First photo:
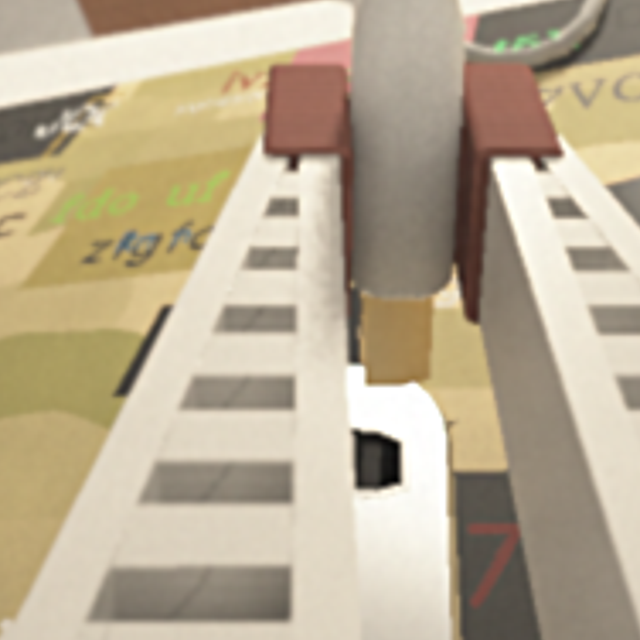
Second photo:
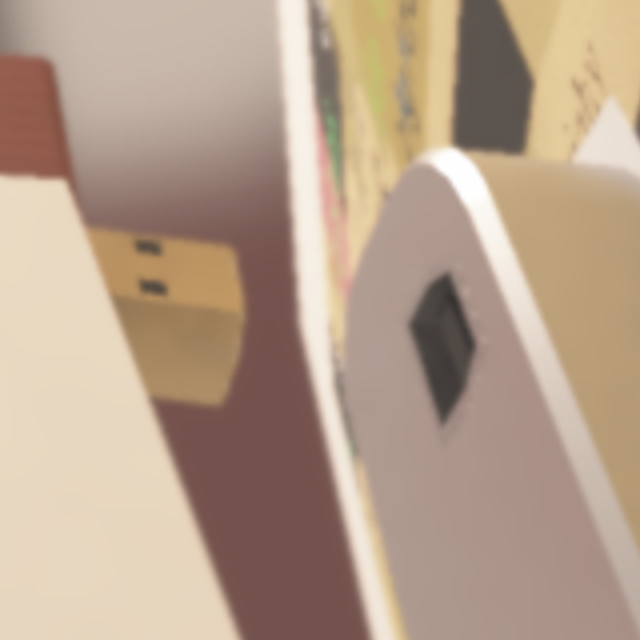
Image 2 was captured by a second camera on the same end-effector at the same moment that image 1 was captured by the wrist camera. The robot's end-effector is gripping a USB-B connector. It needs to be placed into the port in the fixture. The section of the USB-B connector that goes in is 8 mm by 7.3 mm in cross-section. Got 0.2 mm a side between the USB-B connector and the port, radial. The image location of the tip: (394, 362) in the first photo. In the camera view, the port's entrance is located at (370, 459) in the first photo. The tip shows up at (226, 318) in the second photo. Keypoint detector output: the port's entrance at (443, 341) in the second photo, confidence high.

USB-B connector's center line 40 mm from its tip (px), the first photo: (407, 24)
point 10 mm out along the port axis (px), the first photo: (373, 390)
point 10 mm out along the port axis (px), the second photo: (296, 327)
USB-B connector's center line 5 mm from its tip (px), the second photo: (150, 308)
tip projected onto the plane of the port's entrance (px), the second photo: (462, 340)
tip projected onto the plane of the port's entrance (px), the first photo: (389, 472)
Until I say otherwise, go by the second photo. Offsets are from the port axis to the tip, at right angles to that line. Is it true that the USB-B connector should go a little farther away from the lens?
Yes
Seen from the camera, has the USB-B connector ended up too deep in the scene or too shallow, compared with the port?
Too shallow
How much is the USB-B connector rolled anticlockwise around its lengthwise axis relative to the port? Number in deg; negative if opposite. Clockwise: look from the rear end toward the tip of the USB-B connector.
5.8
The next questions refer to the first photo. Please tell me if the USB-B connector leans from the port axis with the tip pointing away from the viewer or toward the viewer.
toward
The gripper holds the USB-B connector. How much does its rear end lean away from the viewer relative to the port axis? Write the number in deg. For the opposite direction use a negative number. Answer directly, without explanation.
3.0
